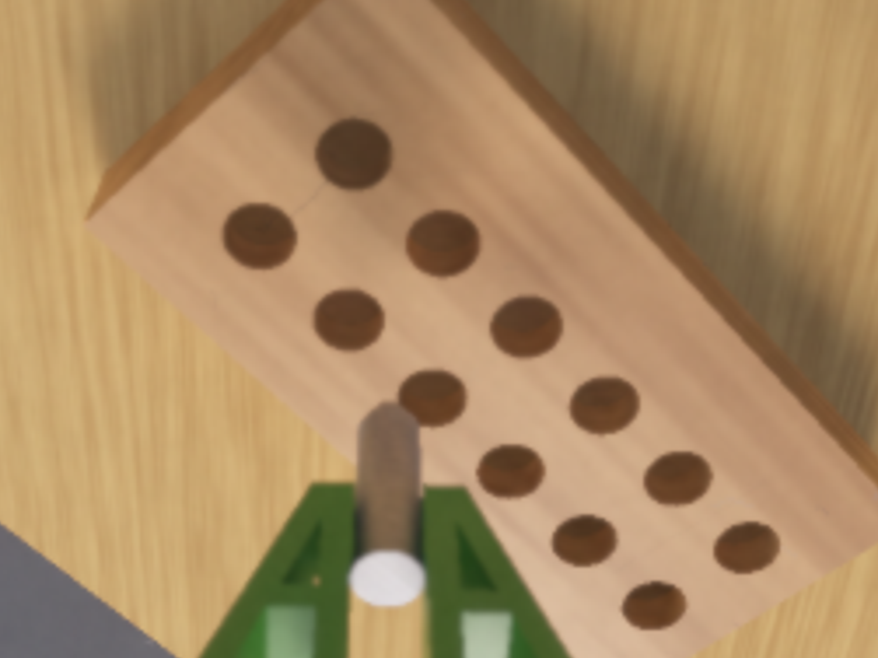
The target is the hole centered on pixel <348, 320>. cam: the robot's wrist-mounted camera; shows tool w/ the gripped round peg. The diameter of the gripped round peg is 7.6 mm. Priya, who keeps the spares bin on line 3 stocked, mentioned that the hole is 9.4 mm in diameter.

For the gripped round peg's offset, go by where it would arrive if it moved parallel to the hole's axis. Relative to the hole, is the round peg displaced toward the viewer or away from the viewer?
Away from the viewer
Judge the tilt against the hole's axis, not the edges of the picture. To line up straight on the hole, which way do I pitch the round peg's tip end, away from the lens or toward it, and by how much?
Away from the lens, 2°
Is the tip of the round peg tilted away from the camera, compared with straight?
No
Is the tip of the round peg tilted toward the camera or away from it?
toward
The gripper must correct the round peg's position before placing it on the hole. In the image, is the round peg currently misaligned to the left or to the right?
To the right
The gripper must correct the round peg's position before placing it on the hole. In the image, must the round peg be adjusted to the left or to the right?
To the left
